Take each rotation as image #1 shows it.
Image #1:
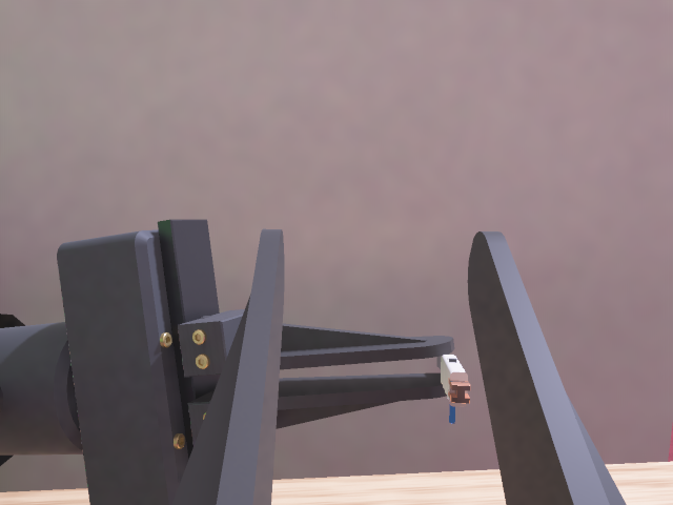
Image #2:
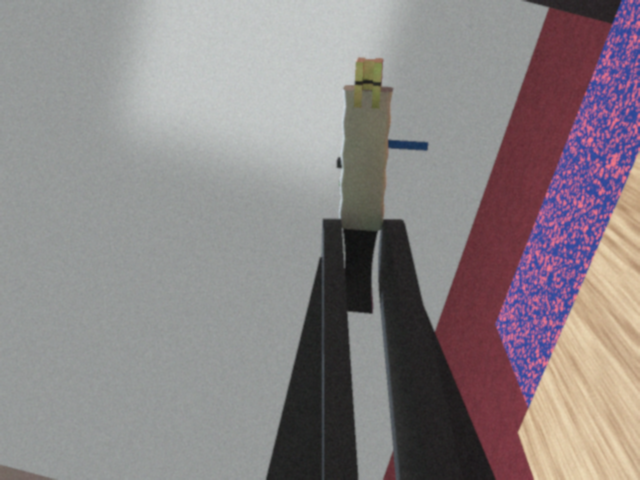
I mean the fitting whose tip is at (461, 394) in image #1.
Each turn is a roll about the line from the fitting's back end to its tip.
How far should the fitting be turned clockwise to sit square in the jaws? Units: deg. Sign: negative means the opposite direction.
-9.0
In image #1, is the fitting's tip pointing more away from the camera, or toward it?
Toward
